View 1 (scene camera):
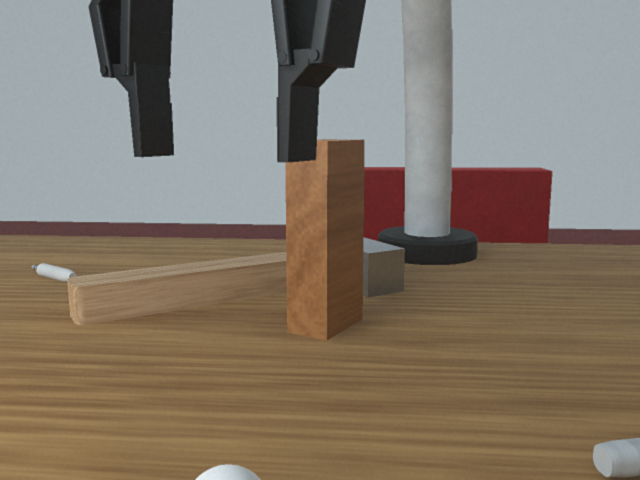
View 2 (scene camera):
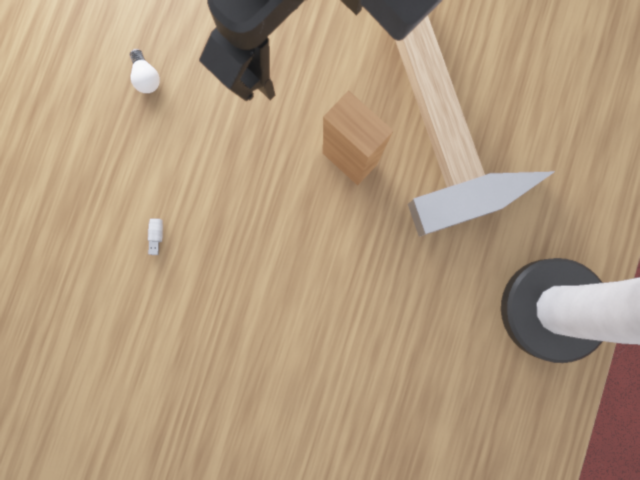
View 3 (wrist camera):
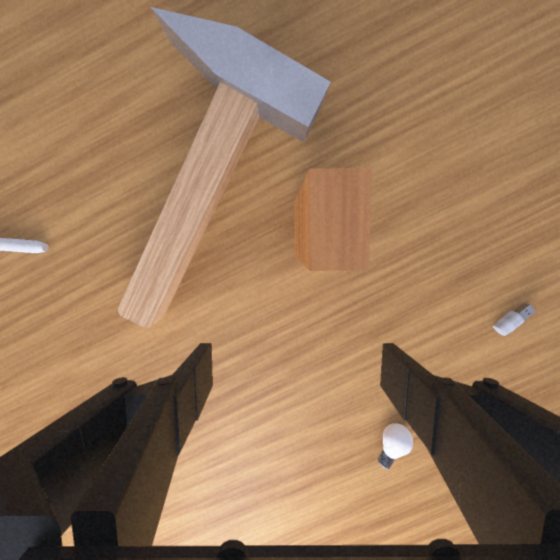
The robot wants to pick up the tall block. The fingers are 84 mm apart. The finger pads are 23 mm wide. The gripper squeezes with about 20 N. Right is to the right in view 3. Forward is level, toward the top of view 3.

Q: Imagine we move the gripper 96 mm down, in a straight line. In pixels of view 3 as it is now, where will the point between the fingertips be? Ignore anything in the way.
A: (289, 313)

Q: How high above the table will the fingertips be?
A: 6 mm

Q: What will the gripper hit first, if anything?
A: Nothing

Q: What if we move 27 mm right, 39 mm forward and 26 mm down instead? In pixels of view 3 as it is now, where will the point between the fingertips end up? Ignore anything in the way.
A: (341, 279)

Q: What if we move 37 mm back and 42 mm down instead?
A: (292, 388)

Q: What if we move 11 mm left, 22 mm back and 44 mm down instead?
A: (275, 366)

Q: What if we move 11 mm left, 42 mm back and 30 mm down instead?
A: (274, 405)

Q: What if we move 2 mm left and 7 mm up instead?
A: (293, 371)

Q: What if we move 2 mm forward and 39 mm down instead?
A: (292, 333)

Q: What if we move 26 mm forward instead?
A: (297, 313)

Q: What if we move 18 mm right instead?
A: (334, 364)
